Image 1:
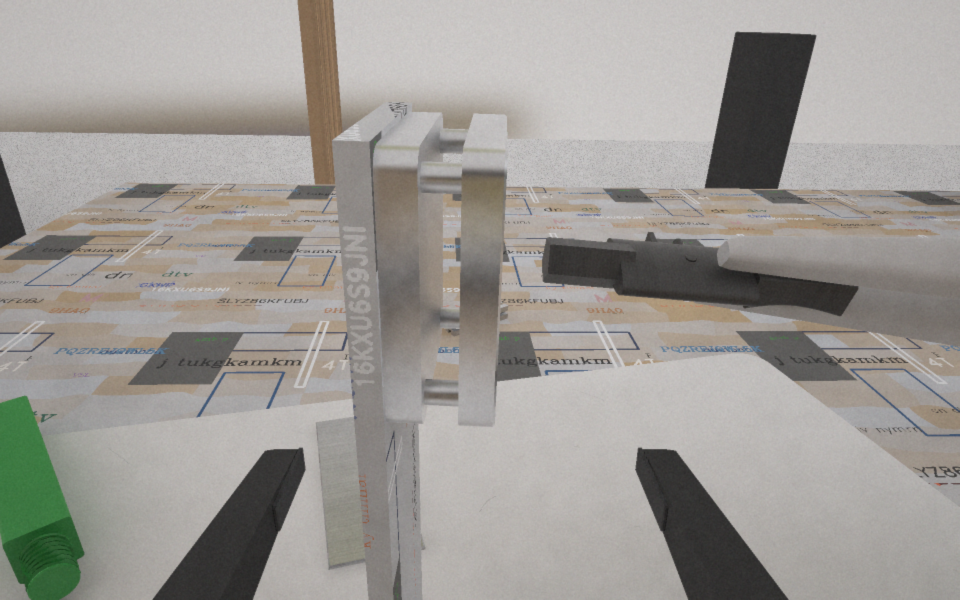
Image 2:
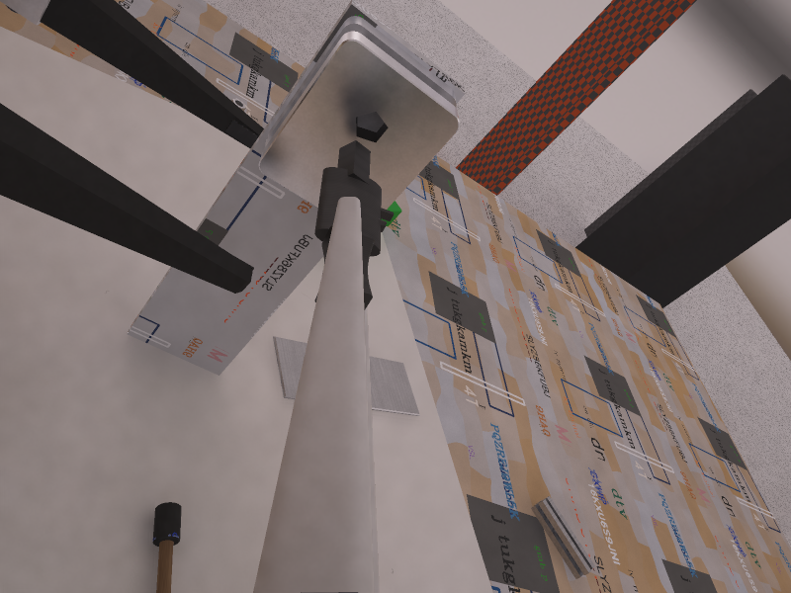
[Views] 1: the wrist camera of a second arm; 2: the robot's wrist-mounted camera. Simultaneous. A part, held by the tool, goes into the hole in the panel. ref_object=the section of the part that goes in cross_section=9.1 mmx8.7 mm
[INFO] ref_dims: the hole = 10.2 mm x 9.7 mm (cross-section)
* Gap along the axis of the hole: 8.7 mm
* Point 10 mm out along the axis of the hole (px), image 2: [369, 142]
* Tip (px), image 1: [545, 259]
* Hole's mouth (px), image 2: [370, 127]
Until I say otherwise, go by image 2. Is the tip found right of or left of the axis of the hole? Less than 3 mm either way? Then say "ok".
Left
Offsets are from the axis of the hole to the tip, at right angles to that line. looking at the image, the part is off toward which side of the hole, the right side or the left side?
the left side
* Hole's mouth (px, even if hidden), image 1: [502, 227]
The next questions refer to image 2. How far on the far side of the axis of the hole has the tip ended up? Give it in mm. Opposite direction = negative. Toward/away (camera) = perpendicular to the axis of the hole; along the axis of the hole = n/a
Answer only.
4.5
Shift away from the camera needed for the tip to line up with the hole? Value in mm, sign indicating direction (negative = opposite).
-4.5
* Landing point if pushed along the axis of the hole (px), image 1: [501, 257]
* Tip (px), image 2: [354, 153]
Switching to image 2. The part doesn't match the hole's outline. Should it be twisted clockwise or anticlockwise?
clockwise
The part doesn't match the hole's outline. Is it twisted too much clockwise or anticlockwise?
anticlockwise
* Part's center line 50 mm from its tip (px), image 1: [792, 280]
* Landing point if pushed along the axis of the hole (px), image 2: [356, 139]
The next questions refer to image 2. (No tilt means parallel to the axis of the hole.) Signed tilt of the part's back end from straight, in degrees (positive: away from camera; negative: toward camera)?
+5°
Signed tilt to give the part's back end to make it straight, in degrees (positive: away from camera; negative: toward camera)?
-5°
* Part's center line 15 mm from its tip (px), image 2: [352, 183]
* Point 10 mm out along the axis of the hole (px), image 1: [554, 229]
